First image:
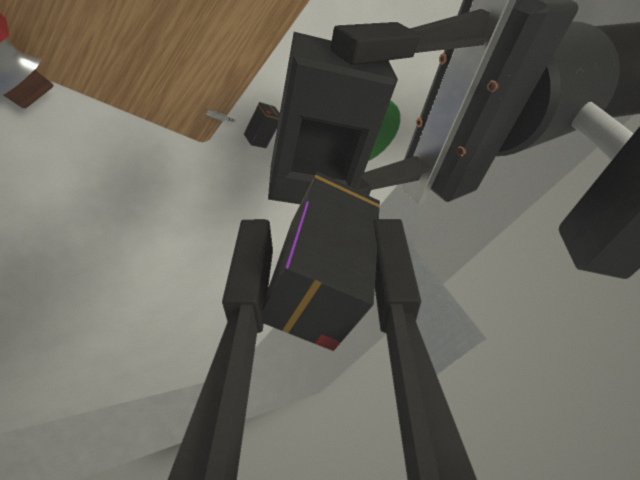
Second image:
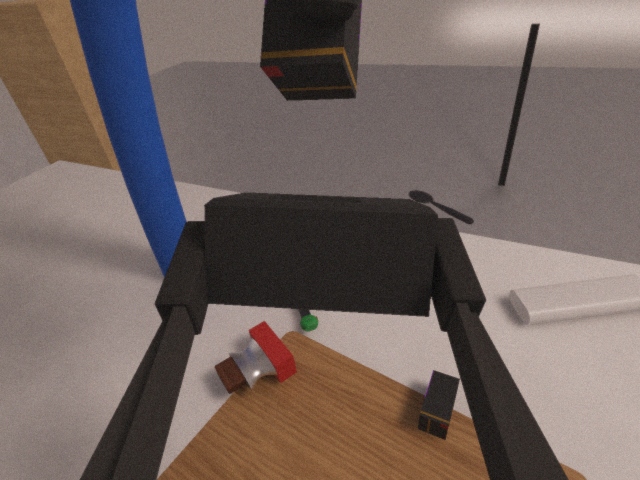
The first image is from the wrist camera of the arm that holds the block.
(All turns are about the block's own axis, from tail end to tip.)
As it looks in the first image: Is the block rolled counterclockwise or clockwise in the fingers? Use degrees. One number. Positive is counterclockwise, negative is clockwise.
-24
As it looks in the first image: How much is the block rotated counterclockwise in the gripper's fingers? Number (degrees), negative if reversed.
-24
